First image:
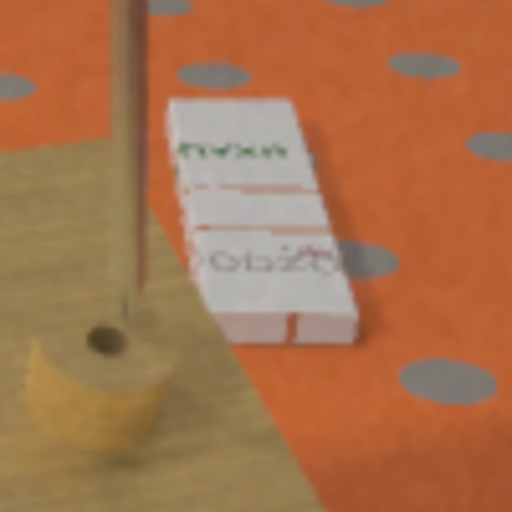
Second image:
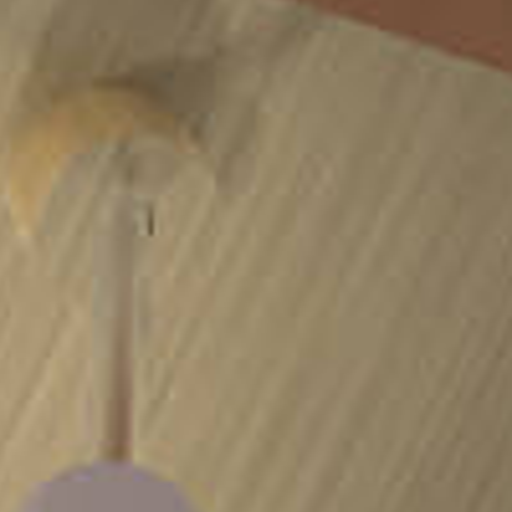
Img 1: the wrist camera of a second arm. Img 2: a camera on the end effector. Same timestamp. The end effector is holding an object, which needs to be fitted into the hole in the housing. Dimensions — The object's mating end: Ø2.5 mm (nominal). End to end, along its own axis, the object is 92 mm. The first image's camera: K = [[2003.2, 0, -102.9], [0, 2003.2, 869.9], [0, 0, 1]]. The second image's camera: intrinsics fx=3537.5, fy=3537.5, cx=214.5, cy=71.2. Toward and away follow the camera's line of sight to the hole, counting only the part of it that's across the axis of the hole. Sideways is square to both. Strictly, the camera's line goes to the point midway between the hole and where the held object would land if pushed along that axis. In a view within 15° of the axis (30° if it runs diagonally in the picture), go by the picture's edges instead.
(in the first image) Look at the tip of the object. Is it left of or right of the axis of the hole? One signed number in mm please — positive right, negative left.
1.2
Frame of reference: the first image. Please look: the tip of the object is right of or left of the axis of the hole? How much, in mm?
Right, 1.2 mm
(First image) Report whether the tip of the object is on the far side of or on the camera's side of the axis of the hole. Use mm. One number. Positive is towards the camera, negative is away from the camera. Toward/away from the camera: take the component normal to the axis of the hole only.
-1.9
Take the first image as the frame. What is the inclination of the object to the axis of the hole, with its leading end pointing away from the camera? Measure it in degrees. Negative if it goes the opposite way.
-9
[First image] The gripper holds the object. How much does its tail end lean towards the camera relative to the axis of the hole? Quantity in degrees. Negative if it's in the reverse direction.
-9
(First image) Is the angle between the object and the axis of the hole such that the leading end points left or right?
Right
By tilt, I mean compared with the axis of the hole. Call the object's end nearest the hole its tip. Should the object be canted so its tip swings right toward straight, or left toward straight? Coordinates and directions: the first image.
Left
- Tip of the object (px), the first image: (128, 325)
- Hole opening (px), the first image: (107, 340)
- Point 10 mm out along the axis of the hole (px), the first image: (135, 229)
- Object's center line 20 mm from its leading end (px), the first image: (129, 53)
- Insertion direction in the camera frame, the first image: [-0.11, 0.53, 0.84]
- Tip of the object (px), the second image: (126, 187)
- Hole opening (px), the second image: (126, 224)
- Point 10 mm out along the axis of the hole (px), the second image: (176, 312)
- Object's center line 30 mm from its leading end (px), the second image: (110, 481)
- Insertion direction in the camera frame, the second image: [-0.27, -0.40, 0.88]
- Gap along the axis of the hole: 0.2 mm
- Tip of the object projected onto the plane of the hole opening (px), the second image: (125, 185)
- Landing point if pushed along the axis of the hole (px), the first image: (127, 327)
